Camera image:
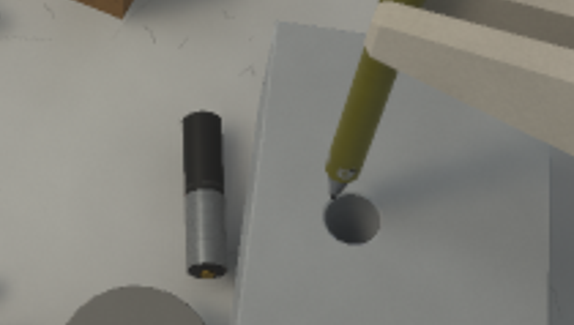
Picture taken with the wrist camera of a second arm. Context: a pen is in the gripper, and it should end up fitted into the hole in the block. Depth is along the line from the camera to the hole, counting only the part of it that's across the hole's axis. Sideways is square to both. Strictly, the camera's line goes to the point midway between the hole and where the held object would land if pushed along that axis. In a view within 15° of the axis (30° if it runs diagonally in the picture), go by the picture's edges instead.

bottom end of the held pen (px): [332, 198]
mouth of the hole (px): [353, 218]
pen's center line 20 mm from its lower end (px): [349, 148]
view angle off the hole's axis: 27°
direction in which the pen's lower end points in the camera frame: [-0.06, 0.58, 0.81]
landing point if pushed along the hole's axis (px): [329, 207]
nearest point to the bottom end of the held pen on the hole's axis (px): [356, 209]
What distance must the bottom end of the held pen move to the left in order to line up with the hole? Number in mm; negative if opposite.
-5.9
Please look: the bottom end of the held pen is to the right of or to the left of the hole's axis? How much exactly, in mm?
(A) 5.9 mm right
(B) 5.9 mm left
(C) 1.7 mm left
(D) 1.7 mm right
B
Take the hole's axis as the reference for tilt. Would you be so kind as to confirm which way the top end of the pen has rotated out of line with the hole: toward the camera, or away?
Away
